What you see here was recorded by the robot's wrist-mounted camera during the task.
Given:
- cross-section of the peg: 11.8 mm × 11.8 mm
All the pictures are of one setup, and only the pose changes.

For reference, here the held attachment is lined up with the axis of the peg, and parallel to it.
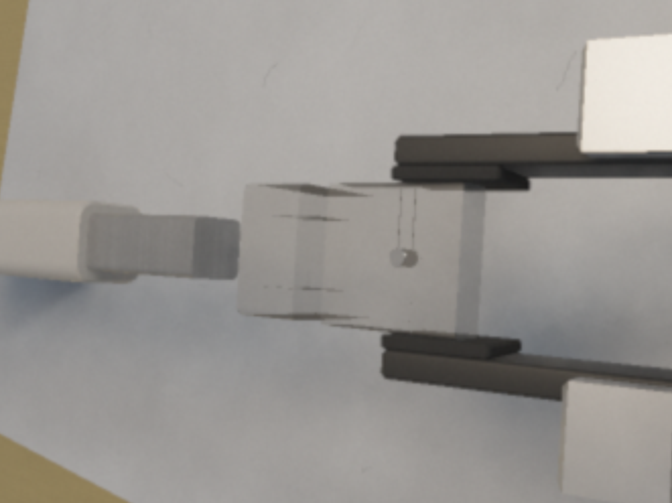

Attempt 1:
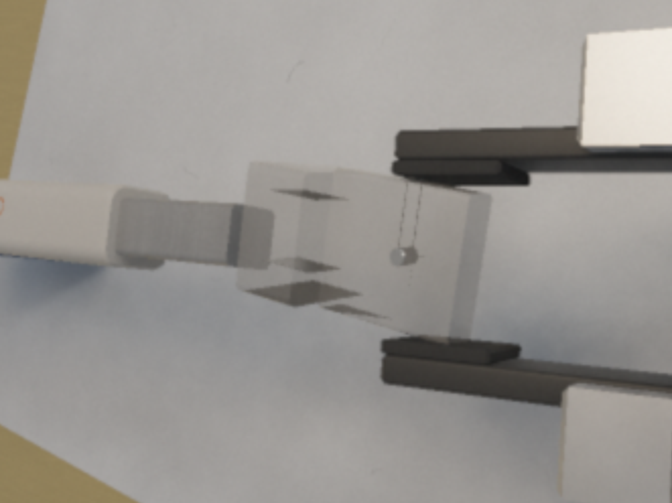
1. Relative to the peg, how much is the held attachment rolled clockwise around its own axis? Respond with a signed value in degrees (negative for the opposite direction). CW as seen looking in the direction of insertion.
-9
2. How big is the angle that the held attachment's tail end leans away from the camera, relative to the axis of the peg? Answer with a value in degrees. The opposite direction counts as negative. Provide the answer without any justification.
0
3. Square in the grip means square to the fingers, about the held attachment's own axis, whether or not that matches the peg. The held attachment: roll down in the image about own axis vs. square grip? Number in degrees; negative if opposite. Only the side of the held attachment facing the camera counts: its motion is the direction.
7
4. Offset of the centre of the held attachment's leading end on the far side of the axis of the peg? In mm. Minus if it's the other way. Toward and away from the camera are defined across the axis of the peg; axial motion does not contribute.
-3
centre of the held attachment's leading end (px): (285, 224)
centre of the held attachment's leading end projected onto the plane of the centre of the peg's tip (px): (241, 221)

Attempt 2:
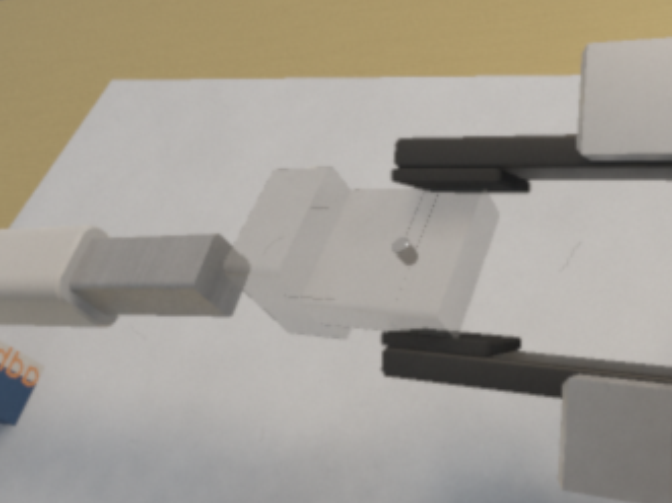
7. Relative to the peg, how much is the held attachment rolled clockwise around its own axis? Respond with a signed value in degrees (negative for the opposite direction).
2
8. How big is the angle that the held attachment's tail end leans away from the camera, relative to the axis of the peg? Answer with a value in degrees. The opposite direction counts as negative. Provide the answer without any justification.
-5
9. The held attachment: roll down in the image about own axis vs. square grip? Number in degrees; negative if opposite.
-32
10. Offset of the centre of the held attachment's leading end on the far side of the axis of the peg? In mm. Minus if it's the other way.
4
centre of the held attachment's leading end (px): (283, 252)
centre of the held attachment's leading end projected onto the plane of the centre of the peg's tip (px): (238, 253)

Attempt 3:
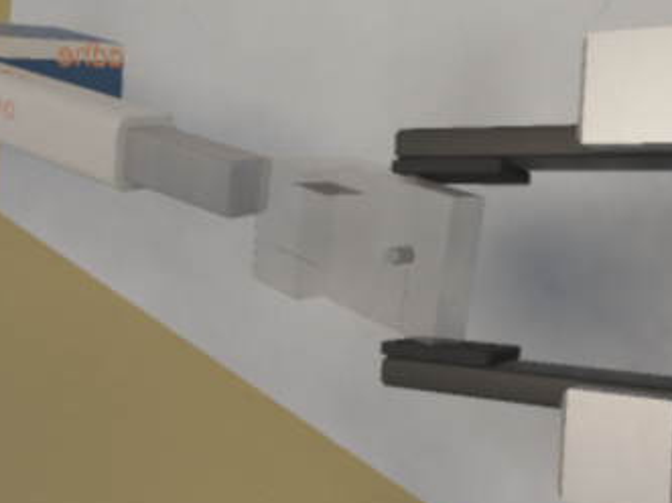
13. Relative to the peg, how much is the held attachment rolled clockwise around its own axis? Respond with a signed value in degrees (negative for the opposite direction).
1
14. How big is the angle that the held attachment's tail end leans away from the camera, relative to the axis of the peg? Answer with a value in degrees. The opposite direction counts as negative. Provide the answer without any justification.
-13
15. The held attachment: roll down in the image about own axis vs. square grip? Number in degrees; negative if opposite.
9
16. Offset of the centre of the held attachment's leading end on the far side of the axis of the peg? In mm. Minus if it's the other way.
-5
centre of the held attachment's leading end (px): (307, 215)
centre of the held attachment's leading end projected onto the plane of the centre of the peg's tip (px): (232, 189)

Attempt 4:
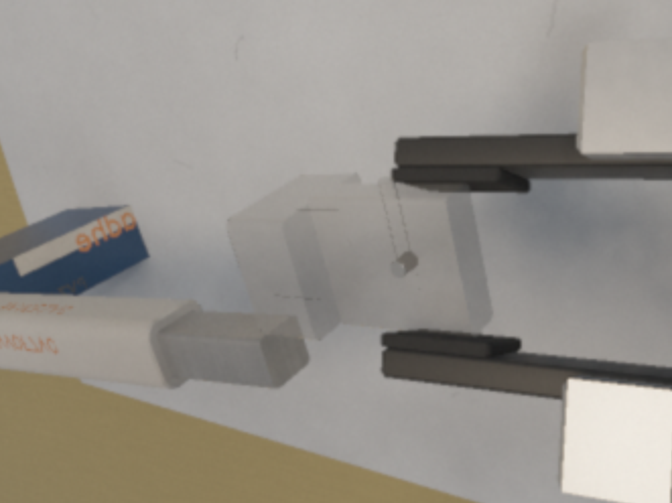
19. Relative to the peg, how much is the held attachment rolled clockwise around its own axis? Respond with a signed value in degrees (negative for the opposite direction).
-2
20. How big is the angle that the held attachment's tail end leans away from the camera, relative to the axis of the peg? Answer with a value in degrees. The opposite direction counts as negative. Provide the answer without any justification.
1
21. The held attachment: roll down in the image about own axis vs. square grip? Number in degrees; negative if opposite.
29
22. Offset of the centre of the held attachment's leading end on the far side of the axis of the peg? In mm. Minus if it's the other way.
-16
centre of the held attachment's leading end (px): (283, 252)
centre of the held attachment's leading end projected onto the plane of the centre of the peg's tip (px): (230, 252)

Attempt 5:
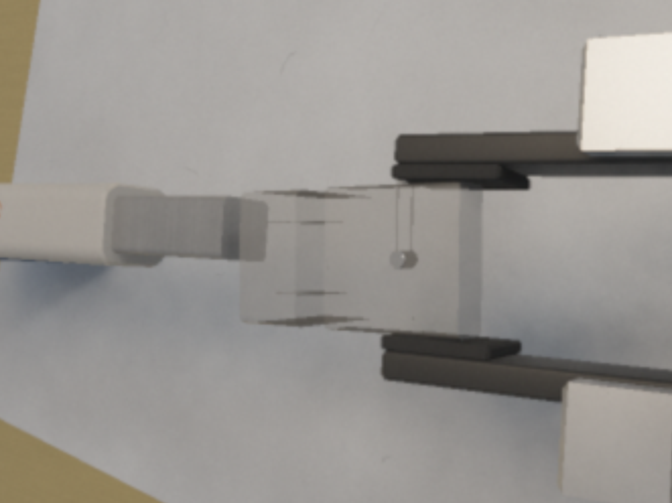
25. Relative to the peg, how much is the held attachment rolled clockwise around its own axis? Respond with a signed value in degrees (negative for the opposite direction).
-3
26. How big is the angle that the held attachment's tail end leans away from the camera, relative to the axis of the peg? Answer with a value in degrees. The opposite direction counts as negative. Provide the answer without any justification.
0
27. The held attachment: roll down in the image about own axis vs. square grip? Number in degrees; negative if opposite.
3
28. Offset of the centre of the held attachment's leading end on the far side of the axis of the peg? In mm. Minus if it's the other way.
-2
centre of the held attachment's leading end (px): (283, 257)
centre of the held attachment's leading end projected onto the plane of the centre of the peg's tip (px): (238, 254)

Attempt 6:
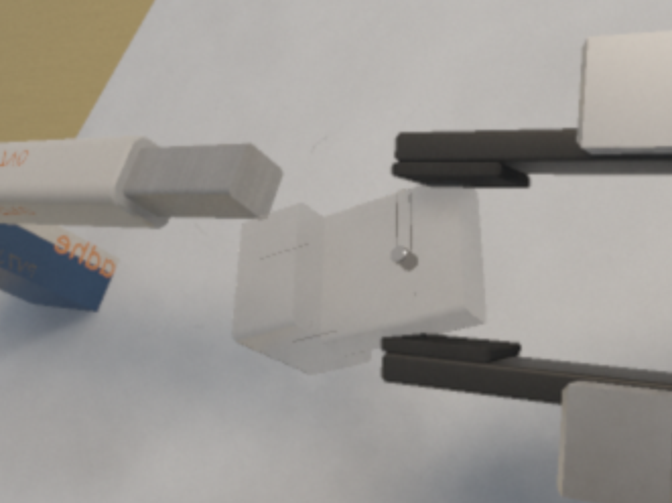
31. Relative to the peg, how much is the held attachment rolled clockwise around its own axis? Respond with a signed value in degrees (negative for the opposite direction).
-2
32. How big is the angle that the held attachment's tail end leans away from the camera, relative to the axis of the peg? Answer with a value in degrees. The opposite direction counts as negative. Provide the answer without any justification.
5
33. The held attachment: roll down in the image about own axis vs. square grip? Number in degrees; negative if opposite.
-21
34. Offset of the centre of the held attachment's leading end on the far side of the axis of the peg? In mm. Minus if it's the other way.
-10
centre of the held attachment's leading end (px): (278, 300)
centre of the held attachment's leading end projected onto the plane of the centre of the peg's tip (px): (215, 294)

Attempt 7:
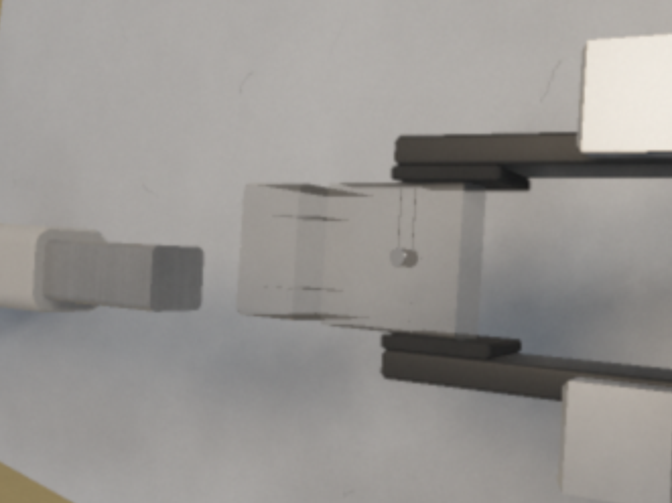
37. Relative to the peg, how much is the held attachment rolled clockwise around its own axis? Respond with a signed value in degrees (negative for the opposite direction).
1
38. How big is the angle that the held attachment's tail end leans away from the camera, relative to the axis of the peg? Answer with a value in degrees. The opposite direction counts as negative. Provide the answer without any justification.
0
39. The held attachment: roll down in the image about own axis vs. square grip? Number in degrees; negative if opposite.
0
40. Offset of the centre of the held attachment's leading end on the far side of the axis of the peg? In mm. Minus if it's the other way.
9
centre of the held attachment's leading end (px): (283, 252)
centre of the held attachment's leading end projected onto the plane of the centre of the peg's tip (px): (217, 248)
